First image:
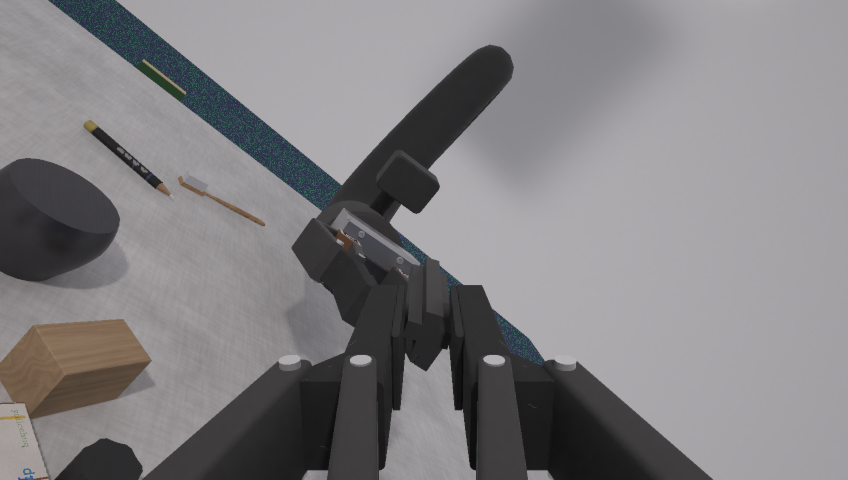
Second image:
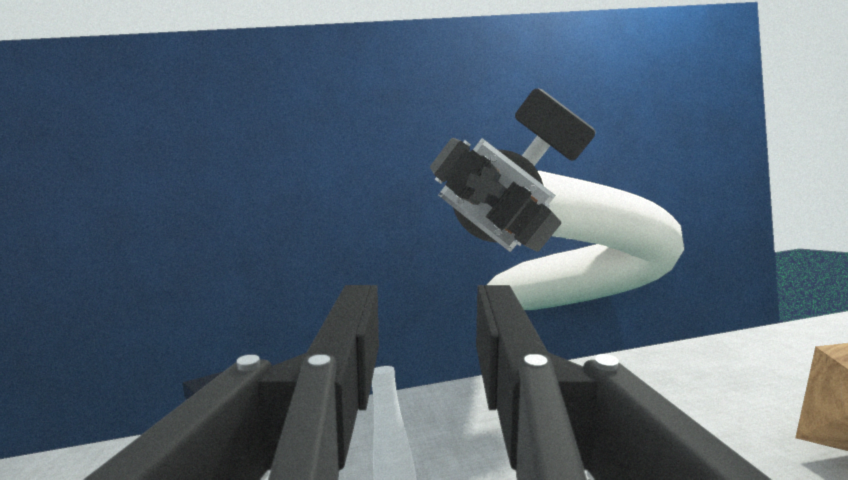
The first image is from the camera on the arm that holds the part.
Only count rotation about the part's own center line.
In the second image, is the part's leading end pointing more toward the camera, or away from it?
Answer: Toward
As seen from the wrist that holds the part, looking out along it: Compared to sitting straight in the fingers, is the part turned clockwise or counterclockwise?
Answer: Clockwise
